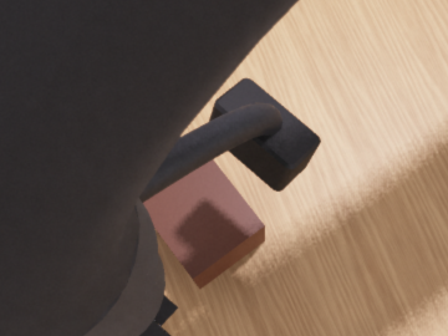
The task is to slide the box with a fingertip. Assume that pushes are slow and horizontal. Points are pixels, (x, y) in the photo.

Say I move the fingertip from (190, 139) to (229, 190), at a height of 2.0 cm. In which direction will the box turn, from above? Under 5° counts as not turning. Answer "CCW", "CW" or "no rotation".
CW

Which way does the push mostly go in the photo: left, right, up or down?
down
